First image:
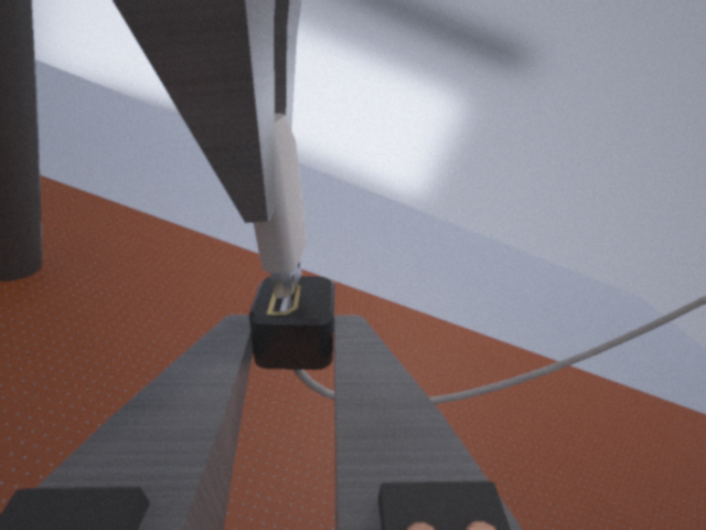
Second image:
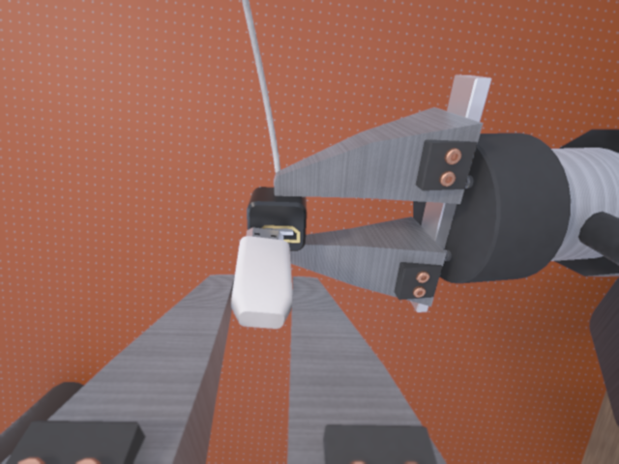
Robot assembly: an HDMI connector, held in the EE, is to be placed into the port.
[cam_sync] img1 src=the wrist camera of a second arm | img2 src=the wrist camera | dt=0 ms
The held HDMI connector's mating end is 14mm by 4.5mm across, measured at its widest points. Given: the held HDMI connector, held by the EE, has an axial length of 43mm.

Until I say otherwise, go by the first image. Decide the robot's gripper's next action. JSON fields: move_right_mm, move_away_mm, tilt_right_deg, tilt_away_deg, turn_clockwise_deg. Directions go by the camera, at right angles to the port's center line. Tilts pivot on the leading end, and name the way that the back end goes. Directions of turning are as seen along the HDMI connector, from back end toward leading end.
{"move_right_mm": -1.2, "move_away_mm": -5.1, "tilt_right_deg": 5, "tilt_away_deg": 3, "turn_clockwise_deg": -9}
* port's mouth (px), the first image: (285, 296)
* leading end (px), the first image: (289, 283)
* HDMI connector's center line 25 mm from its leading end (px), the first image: (277, 199)
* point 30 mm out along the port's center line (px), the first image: (280, 186)
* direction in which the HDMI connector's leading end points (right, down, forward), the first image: [0.04, 0.83, 0.55]
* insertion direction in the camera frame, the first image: [-0.04, 0.87, 0.49]
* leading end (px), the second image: (265, 233)
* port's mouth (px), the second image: (278, 234)
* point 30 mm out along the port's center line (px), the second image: (273, 281)
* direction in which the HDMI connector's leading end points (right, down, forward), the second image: [-0.07, -0.56, 0.82]
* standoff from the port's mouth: 0.0008 m
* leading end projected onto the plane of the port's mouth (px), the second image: (265, 232)
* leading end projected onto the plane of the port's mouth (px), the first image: (289, 286)

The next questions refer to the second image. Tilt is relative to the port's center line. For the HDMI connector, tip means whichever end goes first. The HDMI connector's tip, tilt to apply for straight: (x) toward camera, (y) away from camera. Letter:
y

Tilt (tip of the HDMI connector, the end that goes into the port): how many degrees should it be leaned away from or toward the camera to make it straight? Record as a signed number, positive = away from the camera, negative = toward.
3.7°
